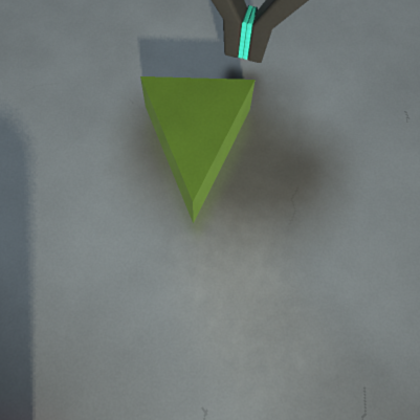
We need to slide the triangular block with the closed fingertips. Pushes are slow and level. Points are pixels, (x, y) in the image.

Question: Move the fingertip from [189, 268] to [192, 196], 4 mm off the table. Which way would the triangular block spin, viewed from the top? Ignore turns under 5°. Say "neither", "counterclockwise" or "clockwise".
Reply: neither
